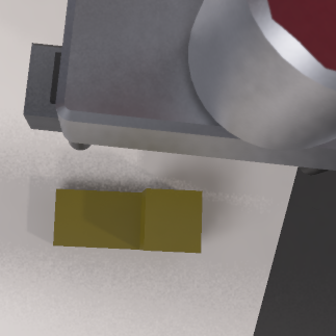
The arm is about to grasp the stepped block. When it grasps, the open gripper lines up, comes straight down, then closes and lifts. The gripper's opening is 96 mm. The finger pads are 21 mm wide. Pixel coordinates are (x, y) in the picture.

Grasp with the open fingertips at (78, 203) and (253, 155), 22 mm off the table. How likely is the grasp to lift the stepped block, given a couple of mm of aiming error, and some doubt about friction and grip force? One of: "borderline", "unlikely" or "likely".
unlikely
